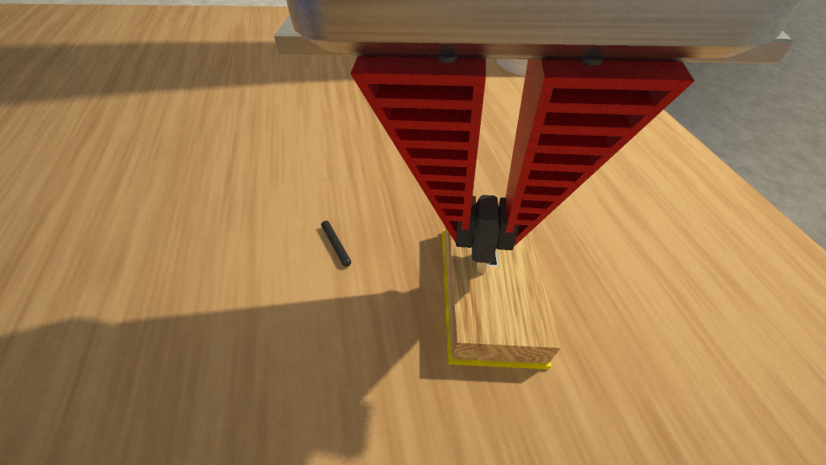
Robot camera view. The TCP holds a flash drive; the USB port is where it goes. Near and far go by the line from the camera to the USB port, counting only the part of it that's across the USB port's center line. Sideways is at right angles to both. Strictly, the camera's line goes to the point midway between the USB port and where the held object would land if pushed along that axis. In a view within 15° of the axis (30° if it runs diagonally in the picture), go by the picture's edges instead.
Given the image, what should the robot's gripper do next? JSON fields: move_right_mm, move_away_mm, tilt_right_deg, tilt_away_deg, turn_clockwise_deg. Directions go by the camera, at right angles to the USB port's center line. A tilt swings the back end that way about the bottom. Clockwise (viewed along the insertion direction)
{"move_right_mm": 2.9, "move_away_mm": 7.6, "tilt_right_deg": 6, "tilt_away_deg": 4, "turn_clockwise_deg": -6}
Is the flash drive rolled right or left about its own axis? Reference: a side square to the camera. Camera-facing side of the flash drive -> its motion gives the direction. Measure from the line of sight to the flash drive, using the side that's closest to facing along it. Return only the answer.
right
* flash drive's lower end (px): [480, 262]
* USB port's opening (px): [490, 254]
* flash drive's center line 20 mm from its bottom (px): [484, 235]
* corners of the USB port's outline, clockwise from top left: [483, 243], [493, 244], [497, 265], [486, 264]
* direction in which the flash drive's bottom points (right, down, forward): [0.04, 0.65, 0.76]
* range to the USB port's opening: 19.6 cm
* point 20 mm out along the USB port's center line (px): [500, 225]
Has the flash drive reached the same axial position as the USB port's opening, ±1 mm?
yes
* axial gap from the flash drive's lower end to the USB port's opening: 0.7 mm
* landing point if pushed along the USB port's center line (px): [480, 263]
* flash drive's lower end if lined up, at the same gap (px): [490, 253]
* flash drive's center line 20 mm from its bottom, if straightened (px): [489, 233]
